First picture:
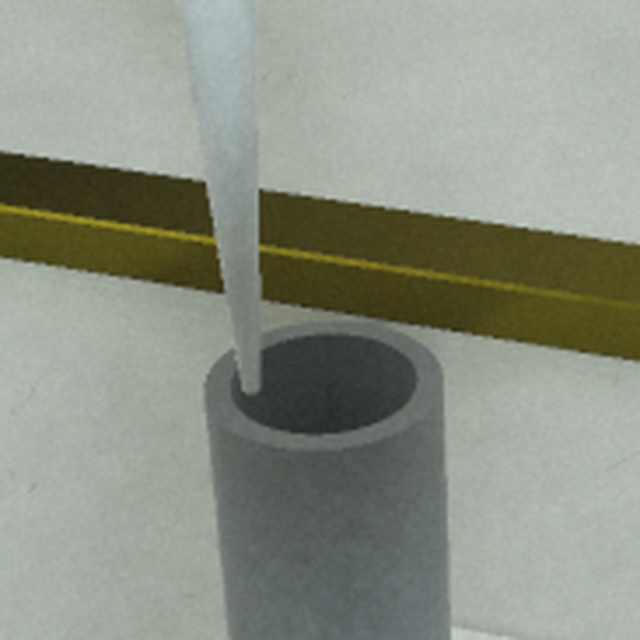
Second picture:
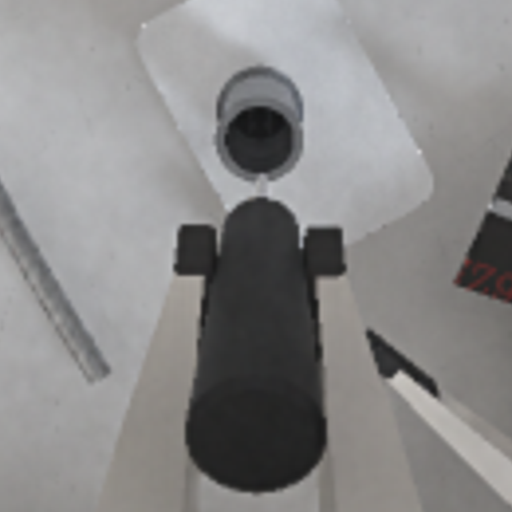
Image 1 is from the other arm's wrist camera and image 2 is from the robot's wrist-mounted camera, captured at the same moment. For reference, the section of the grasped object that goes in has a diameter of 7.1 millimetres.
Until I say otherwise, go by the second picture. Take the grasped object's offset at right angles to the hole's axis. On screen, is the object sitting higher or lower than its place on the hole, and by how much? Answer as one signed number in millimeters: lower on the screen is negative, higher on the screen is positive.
-7.3 mm
